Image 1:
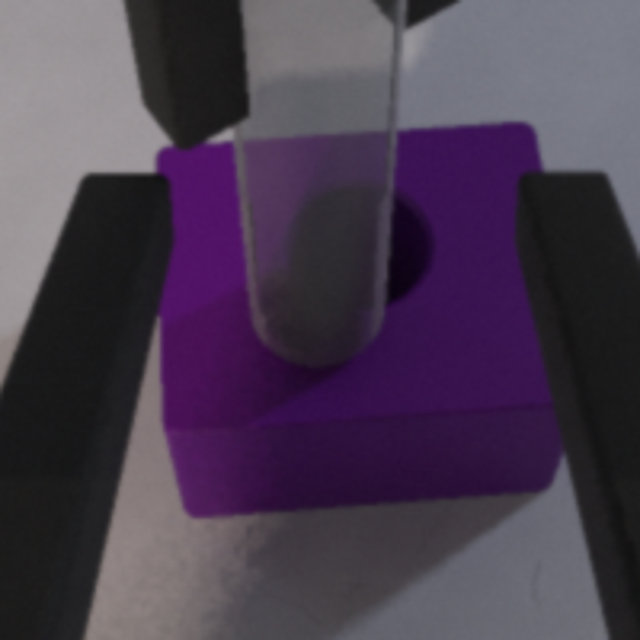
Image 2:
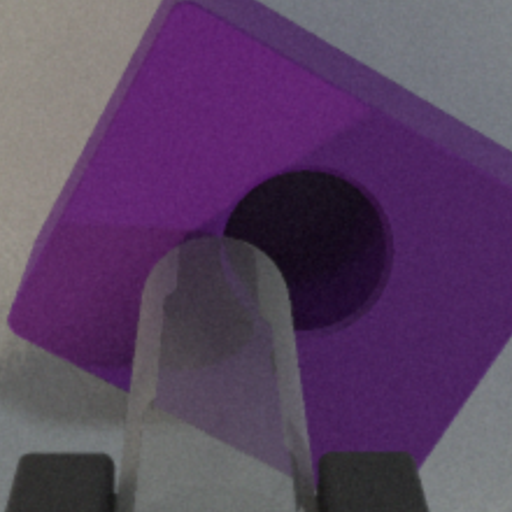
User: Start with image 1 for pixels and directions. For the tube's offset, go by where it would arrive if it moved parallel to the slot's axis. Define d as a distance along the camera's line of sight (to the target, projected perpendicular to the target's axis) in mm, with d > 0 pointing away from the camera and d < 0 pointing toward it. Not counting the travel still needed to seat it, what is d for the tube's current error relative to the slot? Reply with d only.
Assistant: -14.9

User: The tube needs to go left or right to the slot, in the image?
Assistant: Right

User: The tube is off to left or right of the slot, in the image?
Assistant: Left

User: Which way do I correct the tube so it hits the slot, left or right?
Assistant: right
